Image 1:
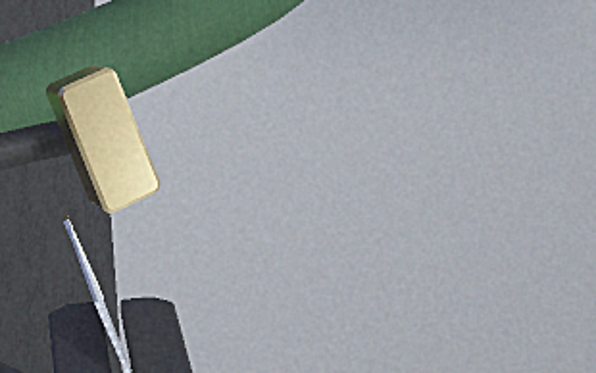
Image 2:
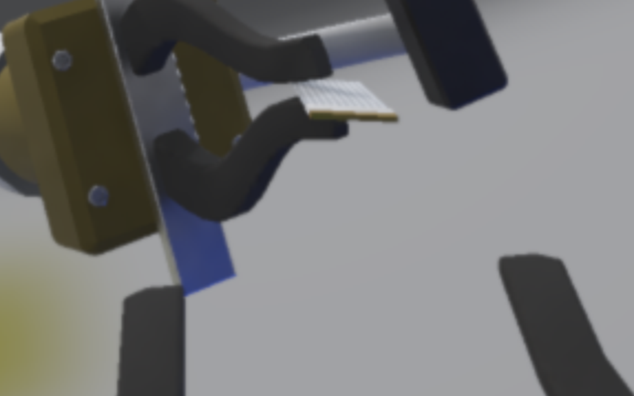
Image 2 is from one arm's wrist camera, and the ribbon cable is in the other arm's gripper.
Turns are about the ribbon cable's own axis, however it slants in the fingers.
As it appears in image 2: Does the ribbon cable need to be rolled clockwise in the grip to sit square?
No
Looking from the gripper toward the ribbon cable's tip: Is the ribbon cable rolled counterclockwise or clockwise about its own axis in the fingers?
Counterclockwise
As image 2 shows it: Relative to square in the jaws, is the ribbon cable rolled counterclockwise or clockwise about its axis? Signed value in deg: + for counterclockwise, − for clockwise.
-19
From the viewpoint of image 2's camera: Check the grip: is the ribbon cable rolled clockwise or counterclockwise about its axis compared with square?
Clockwise
